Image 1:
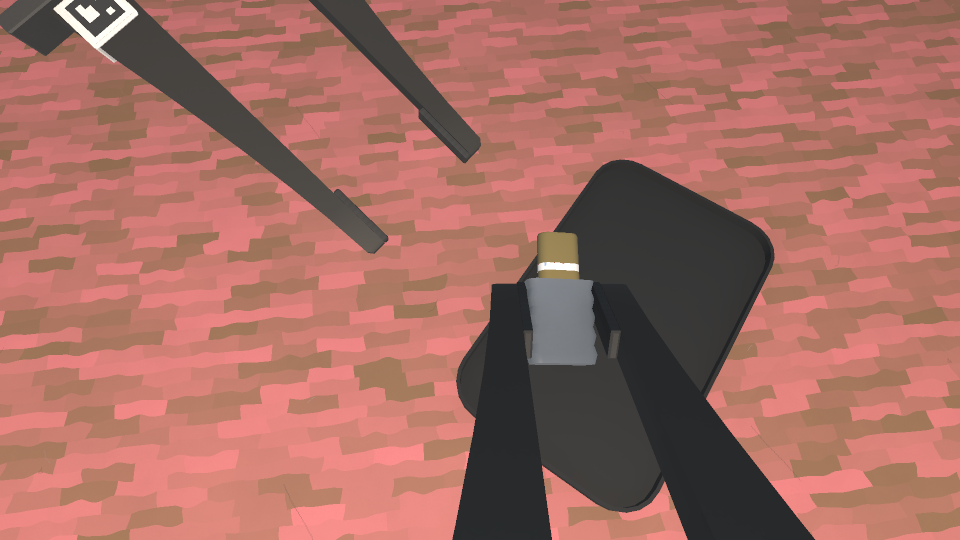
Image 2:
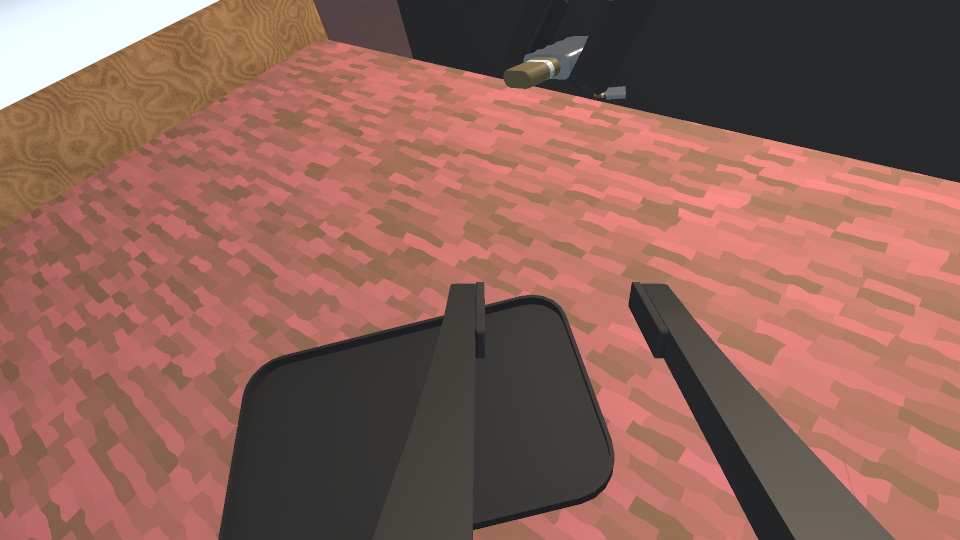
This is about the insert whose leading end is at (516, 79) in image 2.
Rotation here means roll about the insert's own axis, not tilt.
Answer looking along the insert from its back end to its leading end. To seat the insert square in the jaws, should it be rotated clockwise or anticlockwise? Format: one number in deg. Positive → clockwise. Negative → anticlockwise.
-11
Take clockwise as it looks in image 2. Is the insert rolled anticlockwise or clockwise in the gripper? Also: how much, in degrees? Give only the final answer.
Anticlockwise, 11 degrees
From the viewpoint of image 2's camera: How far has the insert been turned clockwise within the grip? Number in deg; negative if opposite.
-11
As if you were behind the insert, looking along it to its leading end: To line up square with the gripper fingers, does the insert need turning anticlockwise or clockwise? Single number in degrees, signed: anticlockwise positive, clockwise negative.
11
